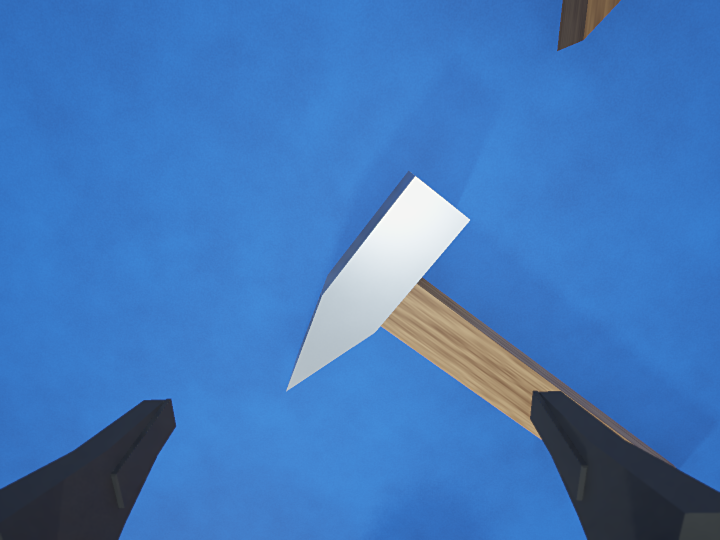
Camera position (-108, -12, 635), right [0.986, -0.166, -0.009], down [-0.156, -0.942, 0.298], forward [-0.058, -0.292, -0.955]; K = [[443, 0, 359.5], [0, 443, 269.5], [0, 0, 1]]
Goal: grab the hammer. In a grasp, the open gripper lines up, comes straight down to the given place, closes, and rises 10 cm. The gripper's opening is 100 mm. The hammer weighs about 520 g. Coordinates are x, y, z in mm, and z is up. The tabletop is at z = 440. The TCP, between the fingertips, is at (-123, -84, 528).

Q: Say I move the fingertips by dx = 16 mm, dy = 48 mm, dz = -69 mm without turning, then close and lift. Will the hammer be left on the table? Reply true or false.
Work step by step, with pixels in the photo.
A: Open fingertips: (248, 198) and (501, 191)
Their height above the table: 19 mm
Way in: clear.
The fingers overlap it by 8 mm from their tips.
They meet a corner or a slope.
That's too steep for friction to hold.
Answer: true

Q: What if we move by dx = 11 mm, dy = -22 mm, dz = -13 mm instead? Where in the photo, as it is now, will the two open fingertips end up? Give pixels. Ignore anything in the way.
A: (243, 439) and (555, 433)

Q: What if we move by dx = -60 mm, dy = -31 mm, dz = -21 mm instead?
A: (62, 472) and (343, 466)
